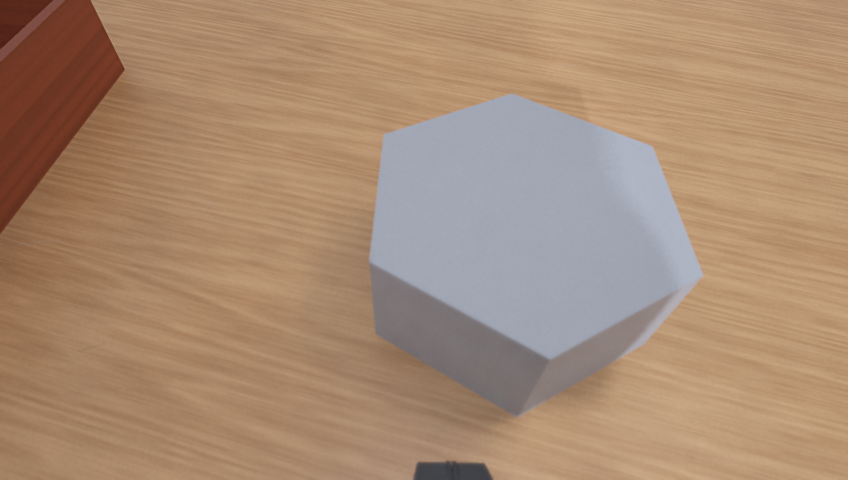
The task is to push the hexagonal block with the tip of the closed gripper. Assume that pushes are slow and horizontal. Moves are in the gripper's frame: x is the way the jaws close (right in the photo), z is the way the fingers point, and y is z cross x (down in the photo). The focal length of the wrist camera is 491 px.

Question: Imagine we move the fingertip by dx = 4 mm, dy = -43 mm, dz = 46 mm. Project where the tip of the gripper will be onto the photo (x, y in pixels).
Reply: (457, 243)

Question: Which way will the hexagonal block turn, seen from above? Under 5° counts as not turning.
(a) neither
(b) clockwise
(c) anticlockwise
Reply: b
